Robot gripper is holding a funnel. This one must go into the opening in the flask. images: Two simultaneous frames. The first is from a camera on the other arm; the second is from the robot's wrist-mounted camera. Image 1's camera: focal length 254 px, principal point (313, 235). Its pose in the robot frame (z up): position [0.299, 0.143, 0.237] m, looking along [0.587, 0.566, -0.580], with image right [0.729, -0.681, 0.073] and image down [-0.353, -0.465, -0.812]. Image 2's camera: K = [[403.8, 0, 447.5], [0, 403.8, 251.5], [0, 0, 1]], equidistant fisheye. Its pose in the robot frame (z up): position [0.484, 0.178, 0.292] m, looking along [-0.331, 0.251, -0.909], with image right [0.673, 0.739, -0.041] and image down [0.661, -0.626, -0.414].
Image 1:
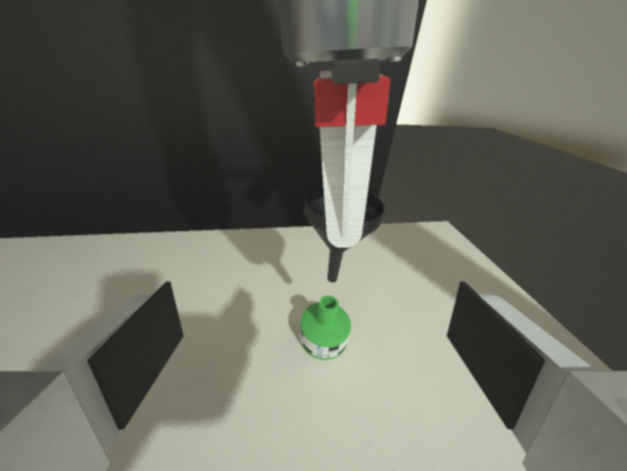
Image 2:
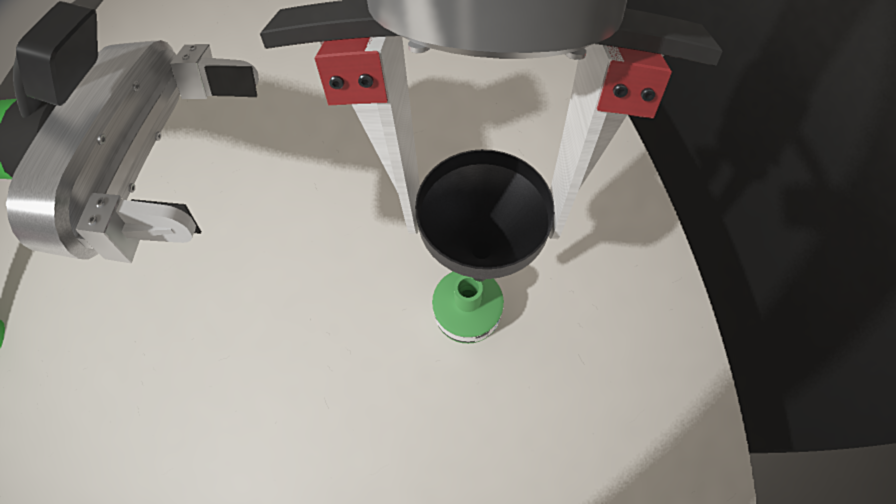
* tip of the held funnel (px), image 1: (332, 278)
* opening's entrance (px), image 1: (329, 302)
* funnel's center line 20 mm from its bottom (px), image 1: (334, 261)
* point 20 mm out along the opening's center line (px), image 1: (331, 287)
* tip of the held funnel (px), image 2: (479, 274)
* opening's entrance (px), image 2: (468, 287)
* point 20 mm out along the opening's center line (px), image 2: (468, 276)
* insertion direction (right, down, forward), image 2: [0.04, 0.41, 0.91]
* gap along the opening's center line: 24 mm
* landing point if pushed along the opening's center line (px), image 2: (478, 288)
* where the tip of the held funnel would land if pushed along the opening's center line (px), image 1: (329, 297)
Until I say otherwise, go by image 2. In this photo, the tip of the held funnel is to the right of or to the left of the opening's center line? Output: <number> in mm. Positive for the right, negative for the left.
6
